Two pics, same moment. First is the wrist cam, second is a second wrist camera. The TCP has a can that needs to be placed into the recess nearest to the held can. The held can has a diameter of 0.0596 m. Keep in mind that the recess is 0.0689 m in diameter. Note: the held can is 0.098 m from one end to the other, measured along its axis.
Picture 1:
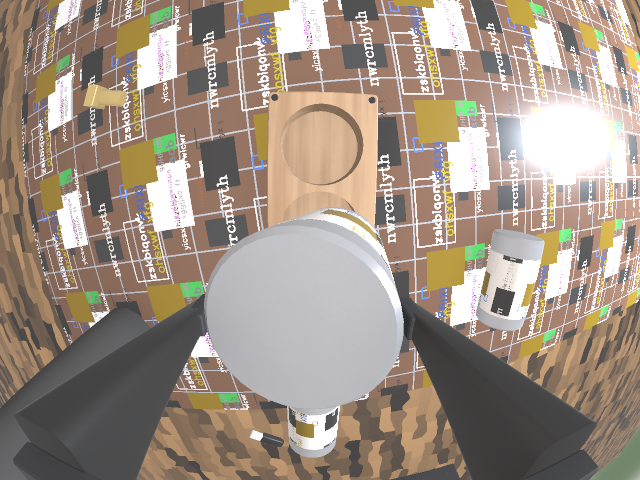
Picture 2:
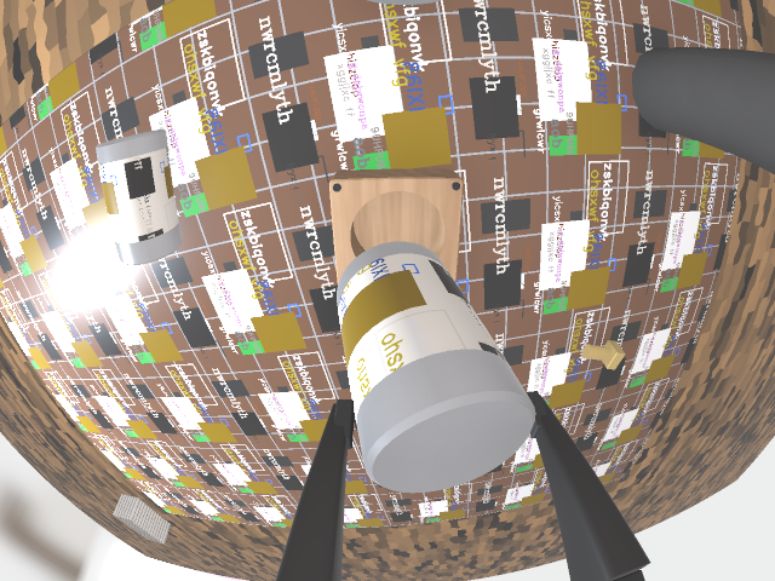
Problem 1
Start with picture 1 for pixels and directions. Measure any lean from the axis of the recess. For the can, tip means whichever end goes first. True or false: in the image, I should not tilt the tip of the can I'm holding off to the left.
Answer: False

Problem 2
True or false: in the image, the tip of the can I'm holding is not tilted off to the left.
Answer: True

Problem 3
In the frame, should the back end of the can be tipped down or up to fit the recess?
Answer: down

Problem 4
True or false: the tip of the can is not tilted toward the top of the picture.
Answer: True

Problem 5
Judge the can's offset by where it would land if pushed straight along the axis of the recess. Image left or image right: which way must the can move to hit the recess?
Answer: Image left
